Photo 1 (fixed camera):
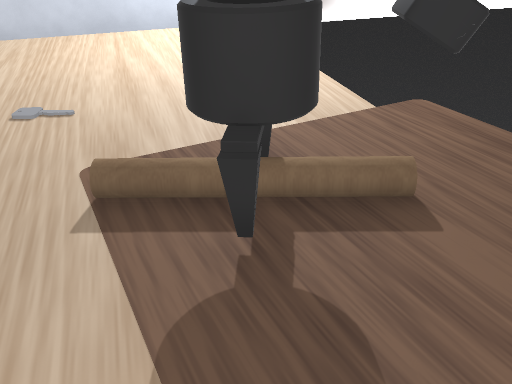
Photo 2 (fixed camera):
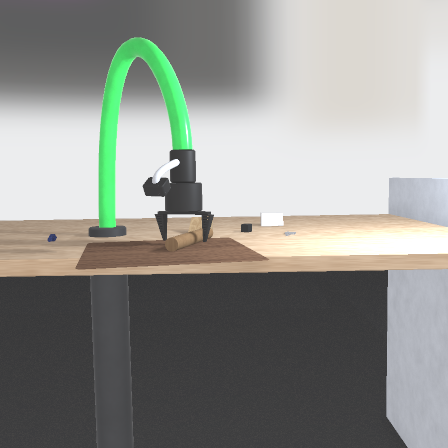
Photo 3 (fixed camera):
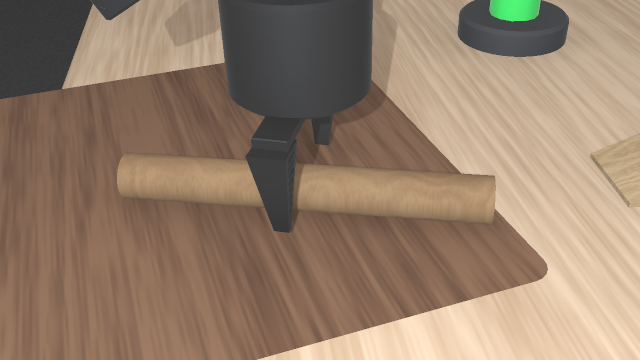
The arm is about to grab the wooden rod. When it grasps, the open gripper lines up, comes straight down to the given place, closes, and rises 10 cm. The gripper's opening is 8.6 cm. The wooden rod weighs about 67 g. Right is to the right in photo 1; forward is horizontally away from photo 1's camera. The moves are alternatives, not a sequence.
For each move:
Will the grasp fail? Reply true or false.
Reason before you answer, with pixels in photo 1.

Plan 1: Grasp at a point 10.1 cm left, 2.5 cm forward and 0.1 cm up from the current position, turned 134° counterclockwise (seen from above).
Open fingertips: [43, 199] and [163, 161]
Their height above the table: 0.8 cm
Way in: clear.
The fingers overlap it by 1.8 cm from their tips.
They only catch its edge, so the first finger pushes it aside.
Answer: true

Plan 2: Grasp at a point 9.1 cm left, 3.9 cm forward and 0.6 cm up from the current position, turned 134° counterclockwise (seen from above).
Open fingertips: [64, 181] and [178, 147]
Their height above the table: 1.3 cm
Way in: clear.
The fingers overlap it by 1.1 cm from their tips.
They meet a corner or a slope.
That's too steep for friction to hold.
Answer: true
